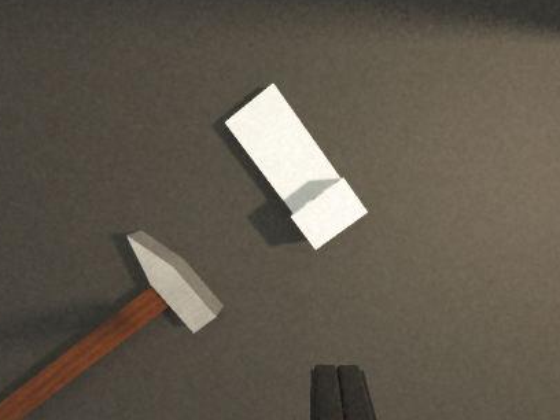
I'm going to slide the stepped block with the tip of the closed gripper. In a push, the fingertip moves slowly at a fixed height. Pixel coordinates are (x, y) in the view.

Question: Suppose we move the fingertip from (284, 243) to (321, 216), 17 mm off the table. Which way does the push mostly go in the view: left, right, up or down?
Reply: right

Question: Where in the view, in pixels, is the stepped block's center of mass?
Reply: (305, 181)

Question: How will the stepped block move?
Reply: It slides, and turns counterclockwise by about 20° (seen from above).
